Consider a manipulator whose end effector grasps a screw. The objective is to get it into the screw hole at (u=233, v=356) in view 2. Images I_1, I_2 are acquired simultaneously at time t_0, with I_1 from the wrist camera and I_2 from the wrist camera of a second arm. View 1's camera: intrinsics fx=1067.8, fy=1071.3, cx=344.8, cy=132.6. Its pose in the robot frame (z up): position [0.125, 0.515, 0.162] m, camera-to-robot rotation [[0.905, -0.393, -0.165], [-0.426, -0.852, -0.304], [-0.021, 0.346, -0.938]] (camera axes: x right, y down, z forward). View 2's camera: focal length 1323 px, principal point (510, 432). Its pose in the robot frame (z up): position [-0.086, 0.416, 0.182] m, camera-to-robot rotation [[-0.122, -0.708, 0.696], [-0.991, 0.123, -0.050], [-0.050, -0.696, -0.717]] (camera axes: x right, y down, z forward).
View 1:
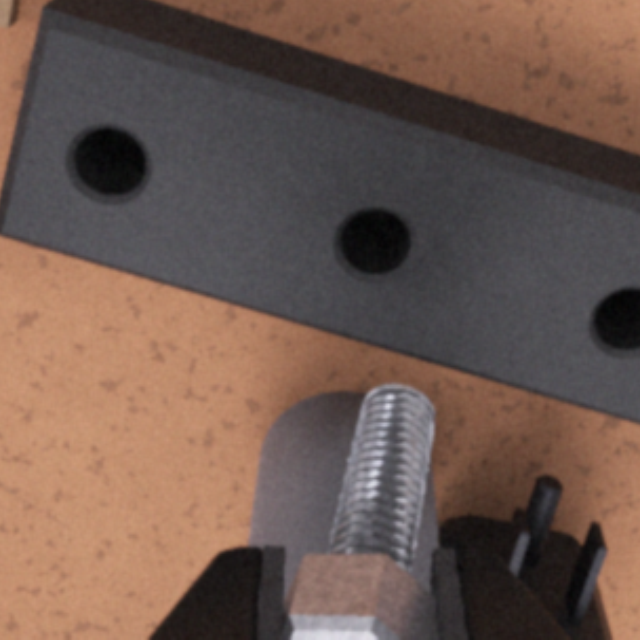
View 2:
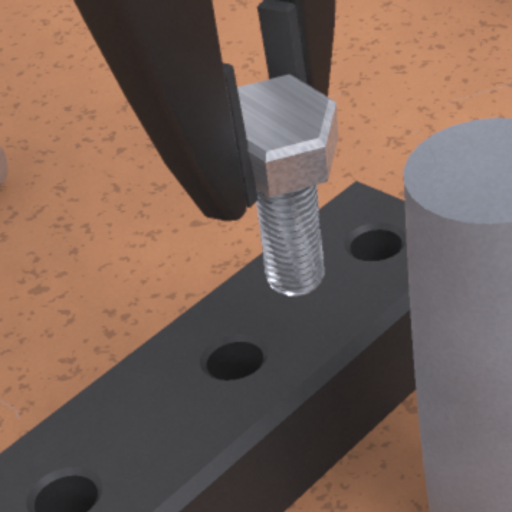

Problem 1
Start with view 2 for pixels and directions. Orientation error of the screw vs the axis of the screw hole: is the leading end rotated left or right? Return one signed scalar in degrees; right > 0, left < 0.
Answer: -3
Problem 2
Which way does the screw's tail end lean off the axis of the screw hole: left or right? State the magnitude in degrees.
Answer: 3° right
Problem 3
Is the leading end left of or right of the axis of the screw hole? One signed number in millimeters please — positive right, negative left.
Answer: 13.7
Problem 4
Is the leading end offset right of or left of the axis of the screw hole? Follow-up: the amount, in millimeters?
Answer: 13.7 mm right
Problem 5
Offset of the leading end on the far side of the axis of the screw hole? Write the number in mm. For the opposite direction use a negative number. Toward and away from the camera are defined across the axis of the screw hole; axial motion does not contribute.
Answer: -5.5
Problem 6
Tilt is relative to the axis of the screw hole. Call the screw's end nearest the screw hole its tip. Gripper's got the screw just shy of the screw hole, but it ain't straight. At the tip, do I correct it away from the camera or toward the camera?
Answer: Toward
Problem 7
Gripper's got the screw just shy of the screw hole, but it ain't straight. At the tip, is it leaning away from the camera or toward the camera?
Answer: Away
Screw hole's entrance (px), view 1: (375, 245)
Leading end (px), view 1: (399, 409)
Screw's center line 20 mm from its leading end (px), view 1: (374, 533)
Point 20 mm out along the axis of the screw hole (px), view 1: (376, 315)
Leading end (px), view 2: (295, 274)
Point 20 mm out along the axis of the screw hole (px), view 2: (210, 270)
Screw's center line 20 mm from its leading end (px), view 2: (286, 194)
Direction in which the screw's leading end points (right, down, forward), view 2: [-0.07, 0.53, 0.85]
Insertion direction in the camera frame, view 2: [0.05, 0.70, 0.72]
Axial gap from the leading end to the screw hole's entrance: 19.5 mm
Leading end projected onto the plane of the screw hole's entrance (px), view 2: (313, 359)
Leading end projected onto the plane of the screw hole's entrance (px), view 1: (395, 332)
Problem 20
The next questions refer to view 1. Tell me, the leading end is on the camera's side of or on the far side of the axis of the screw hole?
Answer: Far side
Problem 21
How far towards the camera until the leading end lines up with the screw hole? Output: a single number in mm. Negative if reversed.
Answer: 14.5
